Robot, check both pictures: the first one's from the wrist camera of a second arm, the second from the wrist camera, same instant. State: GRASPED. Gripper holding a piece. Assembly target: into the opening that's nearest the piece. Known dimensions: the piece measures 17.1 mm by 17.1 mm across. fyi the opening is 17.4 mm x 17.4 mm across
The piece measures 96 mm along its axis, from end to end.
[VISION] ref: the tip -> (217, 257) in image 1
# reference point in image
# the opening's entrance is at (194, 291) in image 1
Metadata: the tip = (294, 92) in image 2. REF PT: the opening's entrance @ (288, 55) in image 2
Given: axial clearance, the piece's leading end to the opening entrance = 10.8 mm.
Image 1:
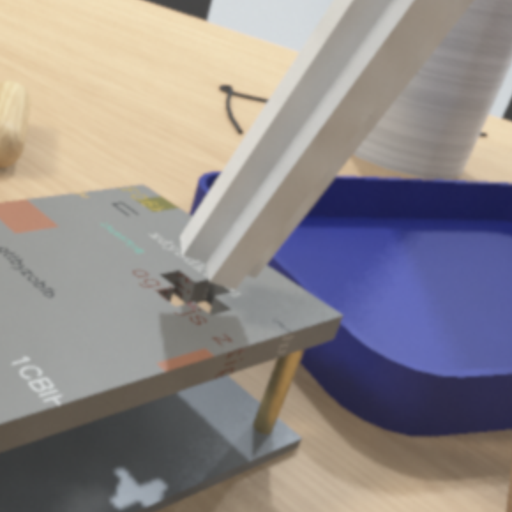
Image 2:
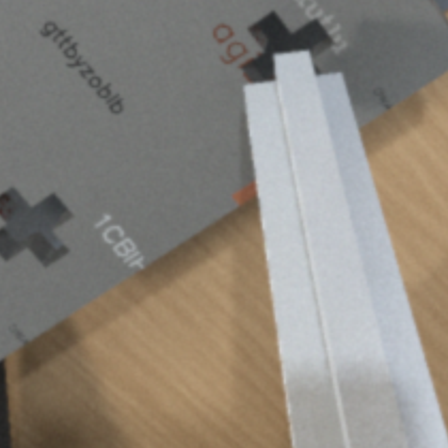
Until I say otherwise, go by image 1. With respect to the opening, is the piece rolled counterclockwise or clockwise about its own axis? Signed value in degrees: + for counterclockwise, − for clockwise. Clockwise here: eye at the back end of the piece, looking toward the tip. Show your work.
Across its tip, its midline runs from (181, 245) to (253, 268)
Matched to the opening, that would run from (188, 262) to (244, 252)
So it's rolled about 33° clockwise
So: -33
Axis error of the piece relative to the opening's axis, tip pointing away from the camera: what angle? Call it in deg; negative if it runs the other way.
10
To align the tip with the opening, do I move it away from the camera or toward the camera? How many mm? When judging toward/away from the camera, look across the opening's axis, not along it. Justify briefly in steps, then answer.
Image 1: tip at (217, 257), opening at (194, 291)
Image 2: tip at (294, 92), opening at (288, 55)
Let g be the gap along the axis, d the offset away from image 1's camera, and s the offset to the right in image 1
s ≈ 2.6 mm
In image 1 it looks 8.4 mm out along the axis: 0.88 g + 0.48 d = 8.4
In image 2 it looks 6.1 mm out along the axis: 0.37 g - 0.93 d + 0.06 s = 6.1
Solving: g = 10.7 mm, d = -2.1 mm
So: Away, 2.1 mm
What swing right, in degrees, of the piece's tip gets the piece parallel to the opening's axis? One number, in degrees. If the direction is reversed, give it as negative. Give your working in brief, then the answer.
Tip at (217, 257)
50 mm back along its center line: (359, 59)
If it were straight, that would be at (288, 21)
The difference has a component of 76.2 px right
At about 5.92 px/mm, that's 76.2 / 5.92 = 12.9 mm
Its back end leans asin(12.9 / 50) = 15° that way, so its tip points left
So: 15
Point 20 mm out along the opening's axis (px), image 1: (217, 212)
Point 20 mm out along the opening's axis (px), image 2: (278, 99)
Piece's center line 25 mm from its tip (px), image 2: (314, 190)
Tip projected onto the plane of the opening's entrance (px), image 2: (298, 69)
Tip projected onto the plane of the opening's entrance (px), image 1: (204, 299)
